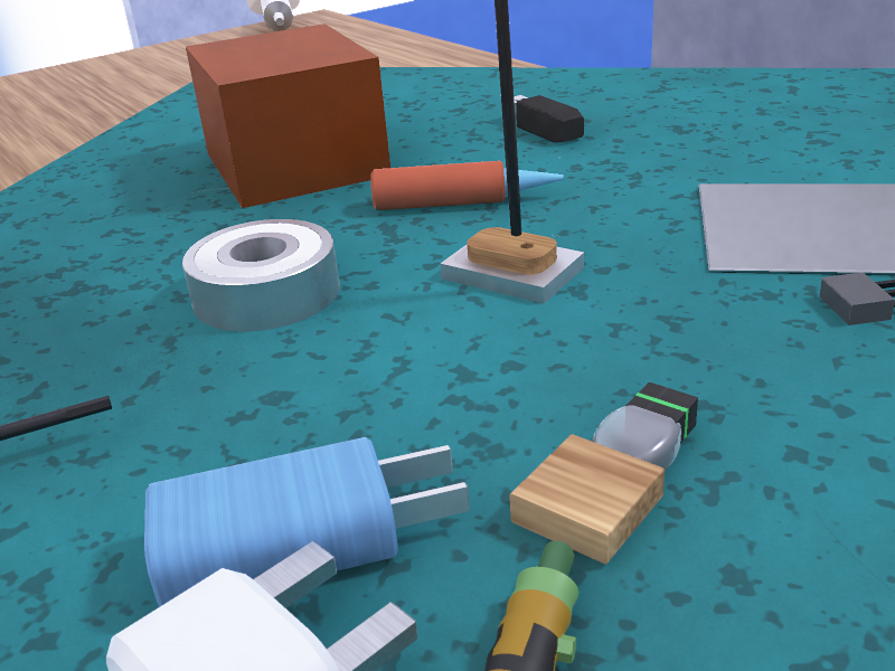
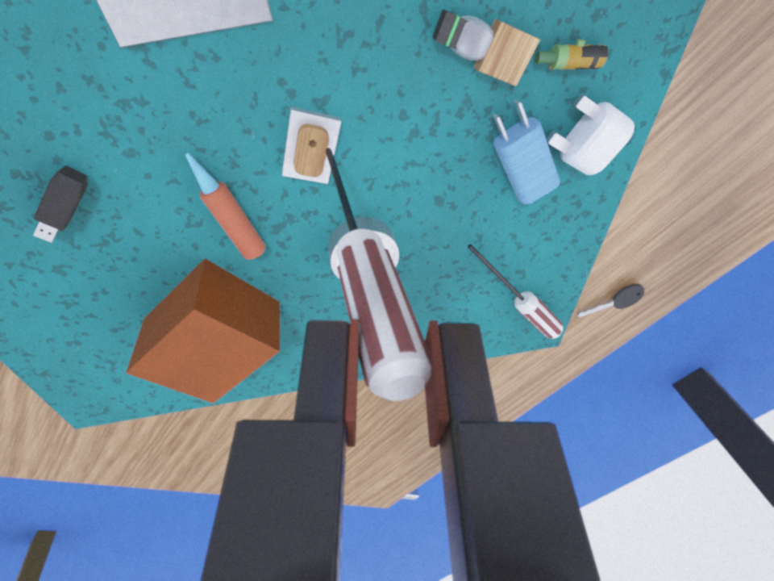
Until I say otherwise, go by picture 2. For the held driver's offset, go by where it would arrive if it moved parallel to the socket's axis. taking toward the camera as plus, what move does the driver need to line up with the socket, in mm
+1.6 mm

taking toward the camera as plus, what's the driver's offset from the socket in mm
-1.6 mm

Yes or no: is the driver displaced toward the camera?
No

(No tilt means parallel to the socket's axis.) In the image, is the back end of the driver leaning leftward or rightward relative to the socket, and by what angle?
Rightward, 2.8°

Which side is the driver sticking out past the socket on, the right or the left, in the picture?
right

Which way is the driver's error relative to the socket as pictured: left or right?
Right
